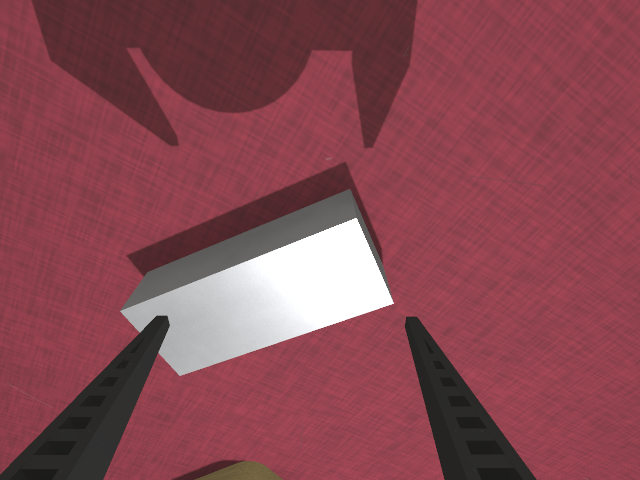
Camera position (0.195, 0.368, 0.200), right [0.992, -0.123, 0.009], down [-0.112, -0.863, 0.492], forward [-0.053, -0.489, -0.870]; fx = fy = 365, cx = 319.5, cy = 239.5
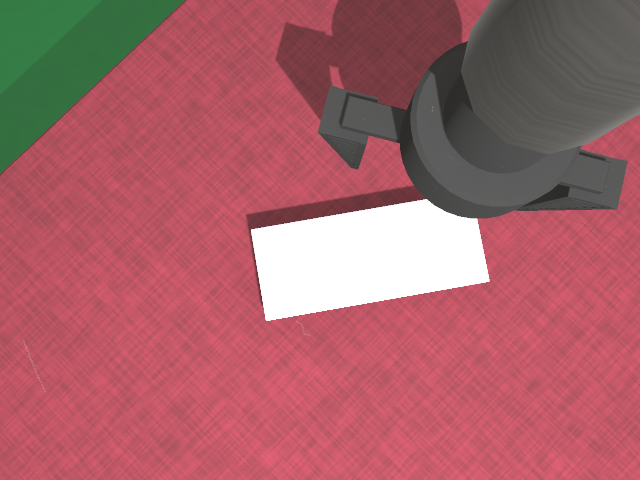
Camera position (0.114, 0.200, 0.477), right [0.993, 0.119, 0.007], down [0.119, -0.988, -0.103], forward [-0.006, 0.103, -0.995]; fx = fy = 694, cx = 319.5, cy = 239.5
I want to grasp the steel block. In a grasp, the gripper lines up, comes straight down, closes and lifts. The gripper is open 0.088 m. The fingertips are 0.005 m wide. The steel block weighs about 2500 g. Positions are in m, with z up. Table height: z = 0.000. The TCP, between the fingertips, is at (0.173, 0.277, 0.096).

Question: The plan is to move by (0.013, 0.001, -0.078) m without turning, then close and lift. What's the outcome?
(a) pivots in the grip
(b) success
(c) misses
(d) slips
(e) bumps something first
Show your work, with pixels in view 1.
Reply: Open fingertips: (241, 220) and (399, 221)
Their height above the table: 0.018 m
Way in: clear.
The fingers overlap it by 0.021 m from their tips.
They meet a corner or a slope.
That's too steep for friction to hold.
Answer: d

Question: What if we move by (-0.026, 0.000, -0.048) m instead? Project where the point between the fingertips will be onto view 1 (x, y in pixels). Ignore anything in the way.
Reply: (242, 259)

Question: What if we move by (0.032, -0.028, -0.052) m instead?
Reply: (362, 288)

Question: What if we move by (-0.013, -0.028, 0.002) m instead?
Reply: (268, 381)

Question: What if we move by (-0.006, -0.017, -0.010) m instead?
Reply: (281, 336)
